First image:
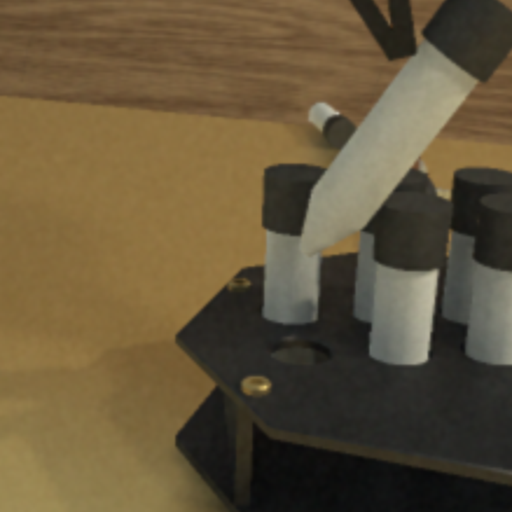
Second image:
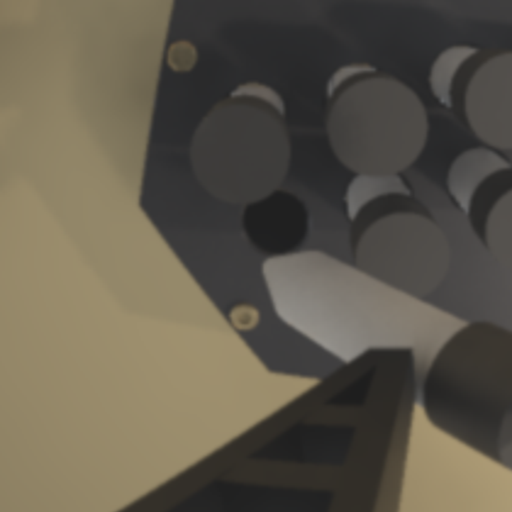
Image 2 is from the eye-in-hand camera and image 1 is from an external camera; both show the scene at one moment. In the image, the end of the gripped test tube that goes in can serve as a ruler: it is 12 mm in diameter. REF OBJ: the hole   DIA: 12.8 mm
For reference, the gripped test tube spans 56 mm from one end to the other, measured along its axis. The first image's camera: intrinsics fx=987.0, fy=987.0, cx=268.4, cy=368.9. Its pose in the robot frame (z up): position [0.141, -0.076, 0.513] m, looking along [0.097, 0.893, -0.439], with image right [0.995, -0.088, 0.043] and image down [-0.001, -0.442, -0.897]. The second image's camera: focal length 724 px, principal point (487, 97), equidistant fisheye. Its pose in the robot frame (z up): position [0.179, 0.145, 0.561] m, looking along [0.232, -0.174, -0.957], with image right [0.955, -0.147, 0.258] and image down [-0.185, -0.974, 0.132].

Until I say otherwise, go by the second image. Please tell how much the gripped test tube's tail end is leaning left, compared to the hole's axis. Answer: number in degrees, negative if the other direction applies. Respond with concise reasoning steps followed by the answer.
Tip at (270, 266)
50 mm back along its center line: (501, 394)
If it were straight, that would be at (262, 442)
The difference has a component of 248.7 px right
At about 9.36 px/mm, that's 248.7 / 9.36 = 26.6 mm
Its tail end leans asin(26.6 / 50) = 32° that way, so its tip points left
Answer: -32
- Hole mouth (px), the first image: (301, 349)
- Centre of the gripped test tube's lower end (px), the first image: (305, 251)
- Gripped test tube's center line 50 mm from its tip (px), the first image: (473, 31)
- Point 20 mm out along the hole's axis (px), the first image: (306, 256)
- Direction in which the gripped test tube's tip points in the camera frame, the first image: [-0.56, 0.71, 0.43]
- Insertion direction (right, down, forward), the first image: [-0.04, 0.90, 0.44]
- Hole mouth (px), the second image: (275, 223)
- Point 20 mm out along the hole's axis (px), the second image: (272, 259)
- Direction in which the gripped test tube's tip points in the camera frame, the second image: [-0.73, -0.13, 0.67]
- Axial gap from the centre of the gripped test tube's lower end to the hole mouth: 21.3 mm
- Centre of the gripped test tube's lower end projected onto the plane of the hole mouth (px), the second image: (273, 226)
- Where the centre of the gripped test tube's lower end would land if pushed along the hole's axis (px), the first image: (298, 351)
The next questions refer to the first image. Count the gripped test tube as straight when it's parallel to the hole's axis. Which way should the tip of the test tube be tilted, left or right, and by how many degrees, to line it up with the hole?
Right, 32 degrees
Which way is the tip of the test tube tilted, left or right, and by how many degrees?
Left, 32 degrees
